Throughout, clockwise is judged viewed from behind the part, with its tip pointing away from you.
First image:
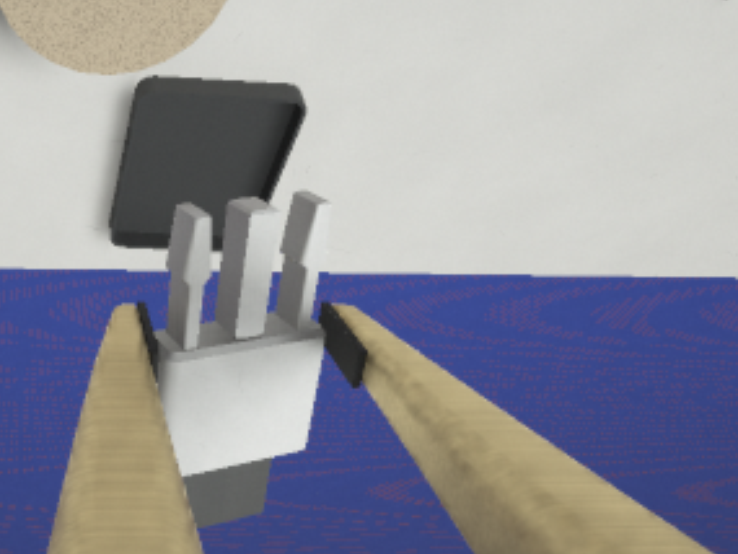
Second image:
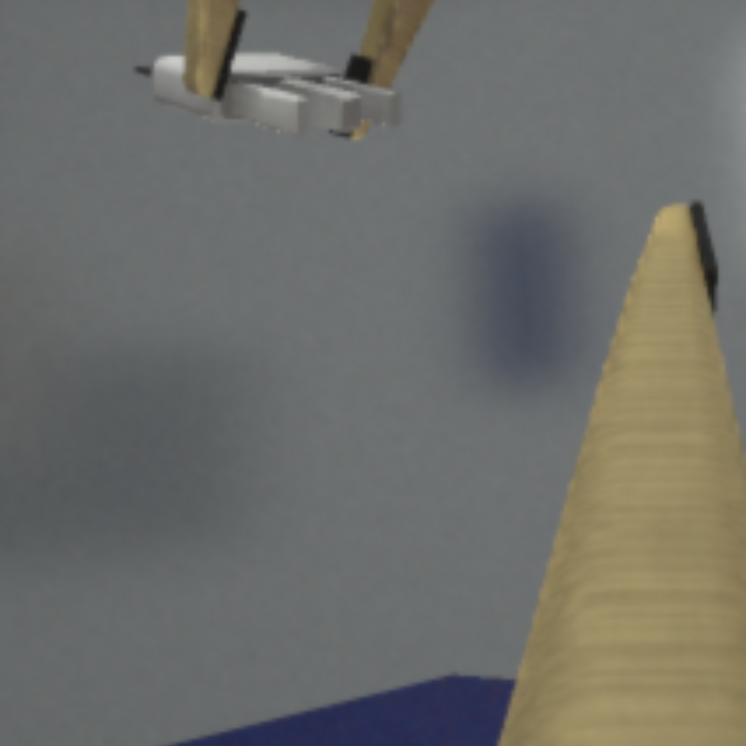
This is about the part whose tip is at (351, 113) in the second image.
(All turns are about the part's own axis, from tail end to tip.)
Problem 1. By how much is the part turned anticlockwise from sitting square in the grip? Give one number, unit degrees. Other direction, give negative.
-18
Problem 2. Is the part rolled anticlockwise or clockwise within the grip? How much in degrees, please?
Clockwise, 18 degrees
